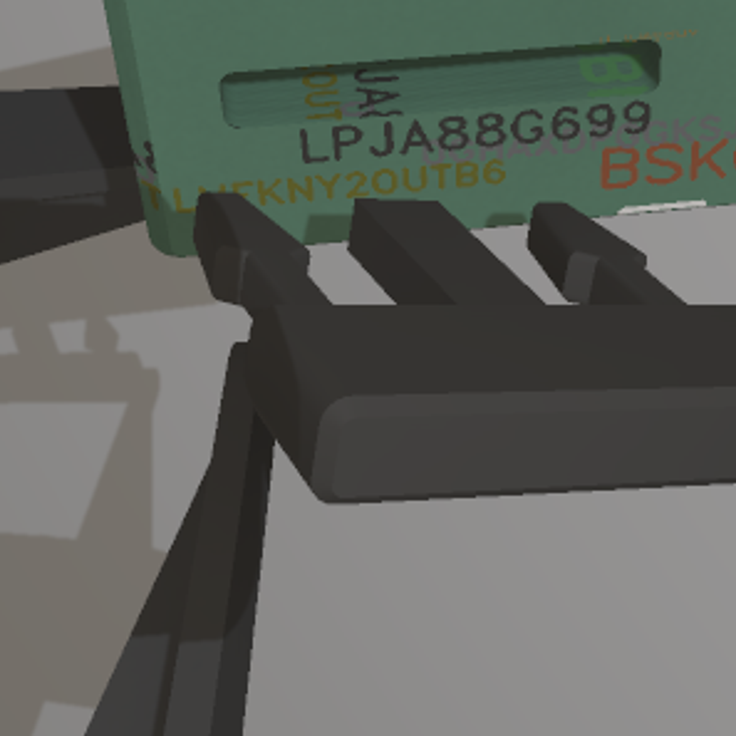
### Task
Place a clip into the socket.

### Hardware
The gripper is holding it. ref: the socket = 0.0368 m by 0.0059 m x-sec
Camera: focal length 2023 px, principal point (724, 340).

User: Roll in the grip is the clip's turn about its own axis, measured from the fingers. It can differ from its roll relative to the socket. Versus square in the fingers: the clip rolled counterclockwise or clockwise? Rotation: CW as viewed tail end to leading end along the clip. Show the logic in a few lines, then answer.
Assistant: Across its leading end, its midline runs from (386, 248) to (394, 197)
Square in the fingers, that would run from (390, 248) to (390, 197)
So it's rolled about 10° clockwise
So: clockwise

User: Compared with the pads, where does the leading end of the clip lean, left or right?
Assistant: left

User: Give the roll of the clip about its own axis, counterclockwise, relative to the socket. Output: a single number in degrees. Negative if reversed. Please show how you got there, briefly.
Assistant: Across its leading end, its midline runs from (386, 248) to (394, 197)
Matched to the socket, that would run from (393, 247) to (386, 198)
So it's rolled about 17° clockwise
So: -17

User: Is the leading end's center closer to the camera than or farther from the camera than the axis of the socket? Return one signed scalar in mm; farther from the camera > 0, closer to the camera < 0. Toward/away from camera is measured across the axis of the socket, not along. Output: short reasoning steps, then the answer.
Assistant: Leading end at (390, 223), socket at (445, 83)
Gap along the axis ≈ 13.0 mm
Pushed straight in, it lands at (376, 120)
Its miss has a component of 27.1 px farther from the camera
Scale that way ≈ 9.3 px/mm
Offset = 27.1 / 9.3 = 2.9 mm
So: 2.9

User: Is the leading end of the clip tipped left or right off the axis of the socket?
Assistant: left

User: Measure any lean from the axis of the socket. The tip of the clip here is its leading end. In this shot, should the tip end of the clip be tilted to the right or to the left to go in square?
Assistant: It should be tilted to the right.

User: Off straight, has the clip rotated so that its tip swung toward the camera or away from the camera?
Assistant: Away from the camera

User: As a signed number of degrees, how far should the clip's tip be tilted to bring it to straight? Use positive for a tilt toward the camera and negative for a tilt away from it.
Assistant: +17°
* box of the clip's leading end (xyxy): [191, 191, 571, 251]
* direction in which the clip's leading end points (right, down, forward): [-0.48, -0.41, 0.78]
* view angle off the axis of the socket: 39°
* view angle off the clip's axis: 30°
